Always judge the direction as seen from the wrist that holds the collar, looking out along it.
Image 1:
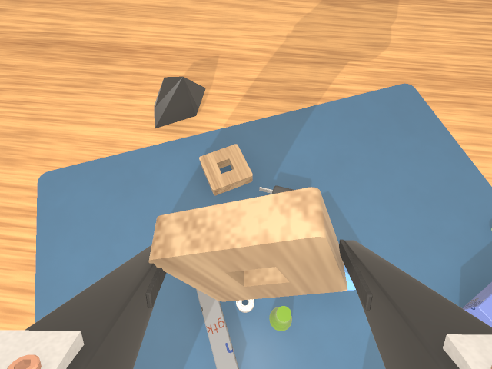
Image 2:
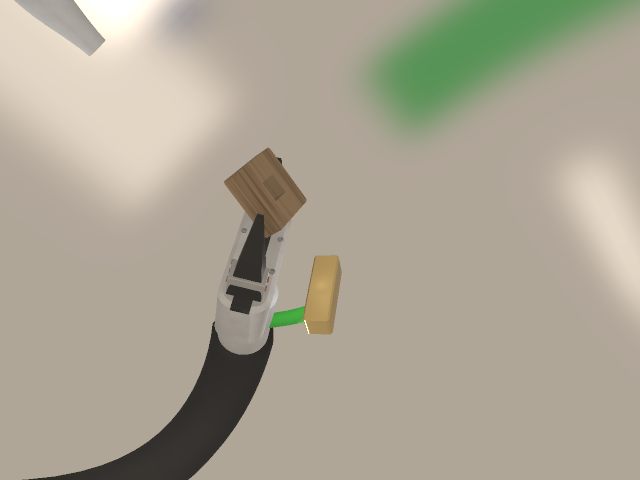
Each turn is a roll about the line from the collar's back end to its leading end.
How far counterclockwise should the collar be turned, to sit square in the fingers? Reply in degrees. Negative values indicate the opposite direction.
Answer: -20

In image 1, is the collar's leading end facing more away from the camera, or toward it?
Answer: Away

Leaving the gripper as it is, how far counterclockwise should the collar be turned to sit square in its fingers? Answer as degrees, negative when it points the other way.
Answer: -20
